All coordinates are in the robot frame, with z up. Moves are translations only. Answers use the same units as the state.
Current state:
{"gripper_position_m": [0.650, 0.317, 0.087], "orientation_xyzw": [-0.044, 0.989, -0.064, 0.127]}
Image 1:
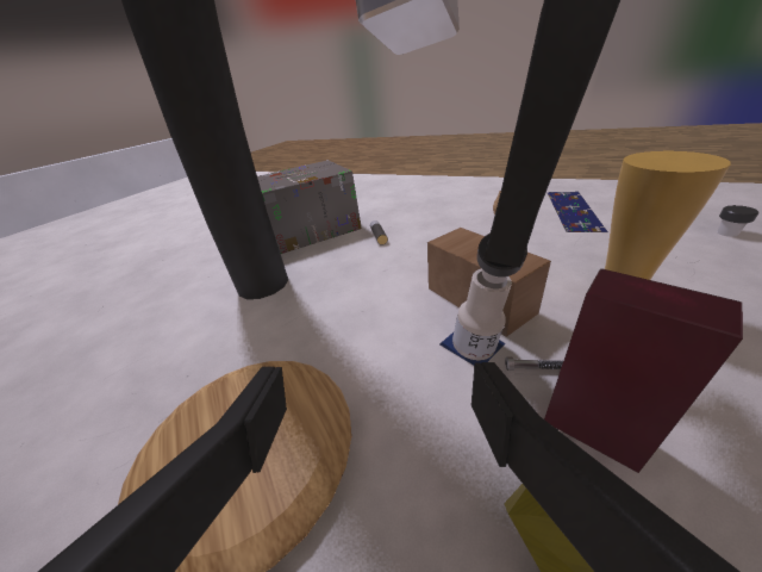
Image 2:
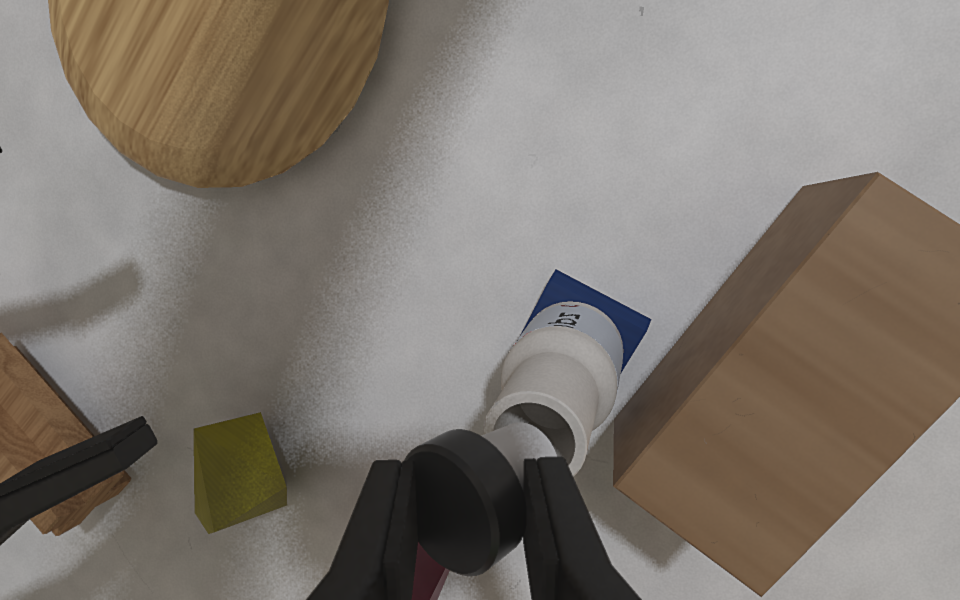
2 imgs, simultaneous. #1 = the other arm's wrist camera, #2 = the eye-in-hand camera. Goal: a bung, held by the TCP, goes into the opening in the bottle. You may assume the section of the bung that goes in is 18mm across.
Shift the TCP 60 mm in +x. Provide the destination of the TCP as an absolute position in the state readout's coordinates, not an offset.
[0.710, 0.317, 0.087]

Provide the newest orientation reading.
[-0.044, 0.989, -0.064, 0.127]
